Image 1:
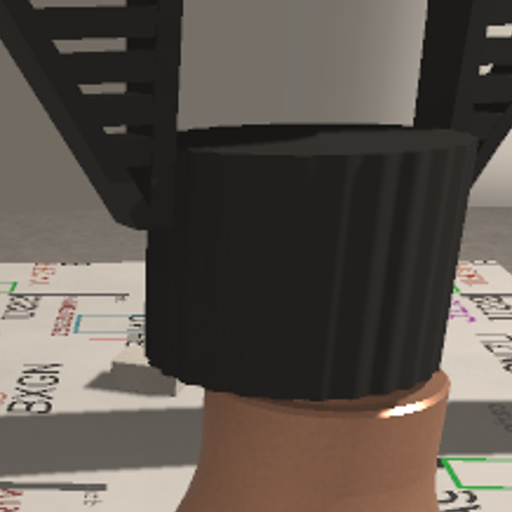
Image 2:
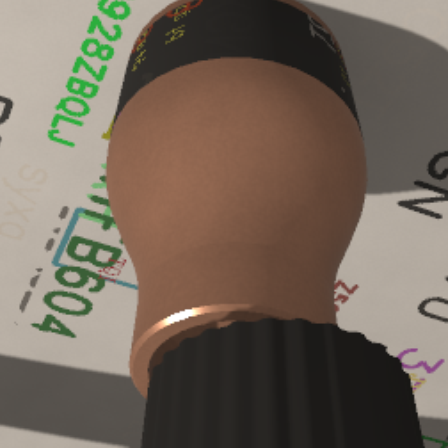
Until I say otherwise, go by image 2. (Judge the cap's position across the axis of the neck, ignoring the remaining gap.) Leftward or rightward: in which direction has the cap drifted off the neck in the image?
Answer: Rightward
